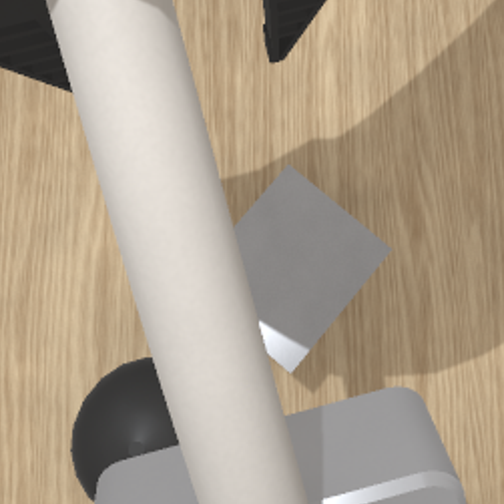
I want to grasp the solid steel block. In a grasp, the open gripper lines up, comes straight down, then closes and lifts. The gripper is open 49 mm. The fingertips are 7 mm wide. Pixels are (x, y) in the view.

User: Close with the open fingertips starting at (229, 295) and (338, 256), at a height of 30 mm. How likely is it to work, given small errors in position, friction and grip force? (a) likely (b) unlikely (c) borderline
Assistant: b
